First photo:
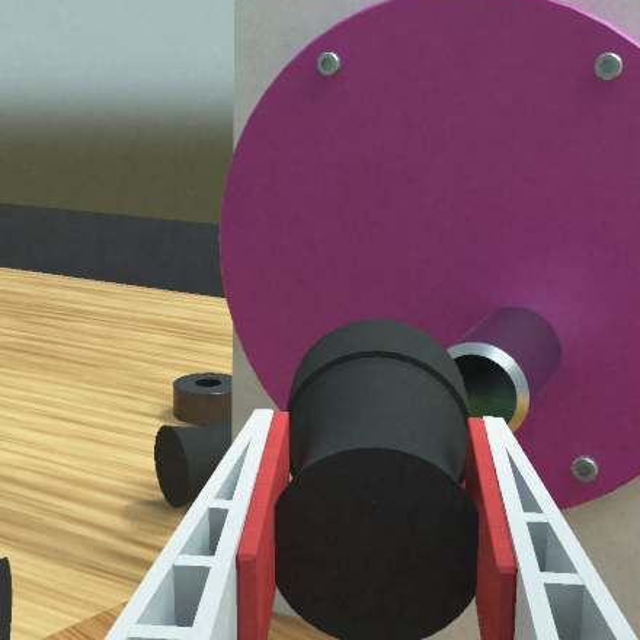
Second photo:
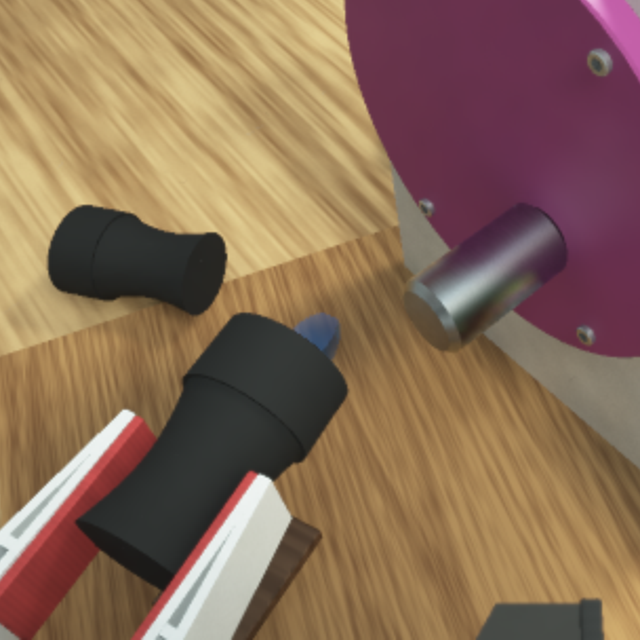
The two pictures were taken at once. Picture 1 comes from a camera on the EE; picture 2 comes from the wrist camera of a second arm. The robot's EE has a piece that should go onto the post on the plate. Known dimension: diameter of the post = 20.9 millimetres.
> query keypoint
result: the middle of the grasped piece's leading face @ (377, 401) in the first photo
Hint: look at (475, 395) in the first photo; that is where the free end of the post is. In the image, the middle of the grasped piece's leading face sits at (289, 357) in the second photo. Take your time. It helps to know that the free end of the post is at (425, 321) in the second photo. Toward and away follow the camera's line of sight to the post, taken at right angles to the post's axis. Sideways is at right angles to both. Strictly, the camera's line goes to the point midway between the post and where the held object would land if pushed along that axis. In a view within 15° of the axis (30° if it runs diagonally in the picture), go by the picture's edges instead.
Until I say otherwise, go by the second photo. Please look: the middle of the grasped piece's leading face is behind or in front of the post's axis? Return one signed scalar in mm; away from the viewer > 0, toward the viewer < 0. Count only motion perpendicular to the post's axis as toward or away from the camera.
0
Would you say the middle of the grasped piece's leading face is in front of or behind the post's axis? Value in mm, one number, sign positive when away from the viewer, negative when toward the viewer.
0
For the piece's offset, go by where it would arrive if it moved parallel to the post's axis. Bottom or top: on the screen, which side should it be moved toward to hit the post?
bottom
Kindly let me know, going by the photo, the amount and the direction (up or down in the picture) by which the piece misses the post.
Up, 12 mm
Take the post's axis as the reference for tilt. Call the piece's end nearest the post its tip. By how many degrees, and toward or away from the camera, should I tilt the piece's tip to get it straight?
7 degrees, toward the camera.
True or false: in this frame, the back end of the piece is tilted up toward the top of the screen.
False
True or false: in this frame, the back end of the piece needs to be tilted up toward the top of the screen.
True
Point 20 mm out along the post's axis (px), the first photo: (447, 426)
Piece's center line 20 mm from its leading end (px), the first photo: (376, 451)
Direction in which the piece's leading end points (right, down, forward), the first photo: [0.10, -0.22, 0.97]
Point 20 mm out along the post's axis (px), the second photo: (357, 372)
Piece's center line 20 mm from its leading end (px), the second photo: (232, 434)
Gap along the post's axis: 30 mm
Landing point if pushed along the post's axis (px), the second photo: (397, 281)
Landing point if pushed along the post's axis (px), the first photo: (428, 358)
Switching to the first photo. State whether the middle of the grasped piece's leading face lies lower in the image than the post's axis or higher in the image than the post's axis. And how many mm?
6 mm higher
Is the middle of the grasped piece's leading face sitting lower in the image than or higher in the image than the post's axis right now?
Higher
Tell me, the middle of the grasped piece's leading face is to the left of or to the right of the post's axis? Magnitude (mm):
10 mm left
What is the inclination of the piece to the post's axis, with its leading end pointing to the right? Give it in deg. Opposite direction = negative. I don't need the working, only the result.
-19
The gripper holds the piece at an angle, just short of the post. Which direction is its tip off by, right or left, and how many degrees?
Left, 19 degrees
